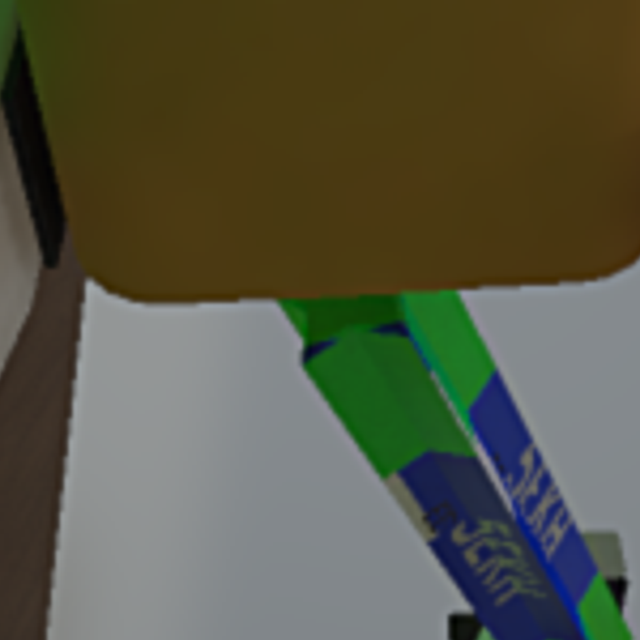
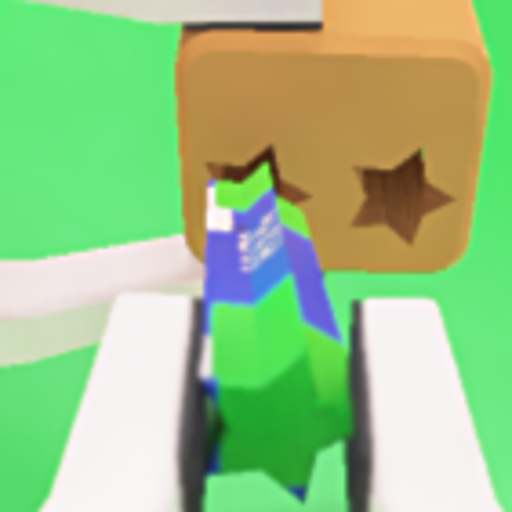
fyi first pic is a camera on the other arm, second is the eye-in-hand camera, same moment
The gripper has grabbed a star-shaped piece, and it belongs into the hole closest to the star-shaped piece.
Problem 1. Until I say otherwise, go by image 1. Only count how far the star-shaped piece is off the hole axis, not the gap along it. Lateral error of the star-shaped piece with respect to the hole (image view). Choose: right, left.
Right

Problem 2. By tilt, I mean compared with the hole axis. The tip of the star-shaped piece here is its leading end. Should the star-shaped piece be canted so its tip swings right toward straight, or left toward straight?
Right

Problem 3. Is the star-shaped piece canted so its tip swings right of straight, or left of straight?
Left

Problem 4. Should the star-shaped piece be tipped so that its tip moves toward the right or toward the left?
Its tip should move toward the right.

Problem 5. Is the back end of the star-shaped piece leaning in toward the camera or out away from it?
away
